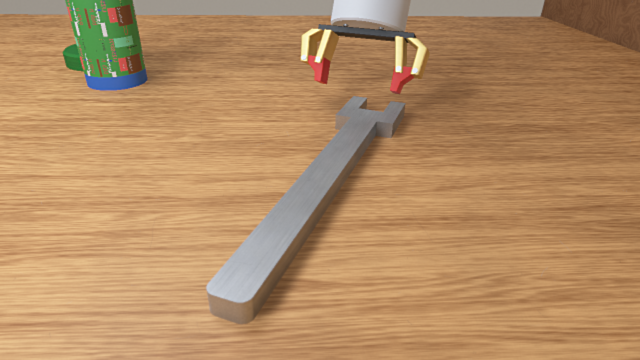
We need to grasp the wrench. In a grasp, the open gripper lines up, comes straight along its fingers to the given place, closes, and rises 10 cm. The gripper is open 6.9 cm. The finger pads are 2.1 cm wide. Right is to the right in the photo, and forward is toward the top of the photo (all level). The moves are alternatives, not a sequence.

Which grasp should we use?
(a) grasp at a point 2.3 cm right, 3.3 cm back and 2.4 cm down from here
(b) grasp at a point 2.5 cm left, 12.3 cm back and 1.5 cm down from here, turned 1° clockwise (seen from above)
(b)
